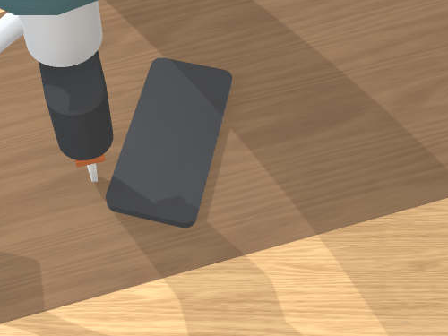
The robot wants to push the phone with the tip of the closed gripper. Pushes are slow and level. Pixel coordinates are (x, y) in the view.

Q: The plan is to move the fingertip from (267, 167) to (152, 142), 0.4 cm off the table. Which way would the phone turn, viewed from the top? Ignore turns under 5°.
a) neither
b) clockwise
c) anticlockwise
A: b
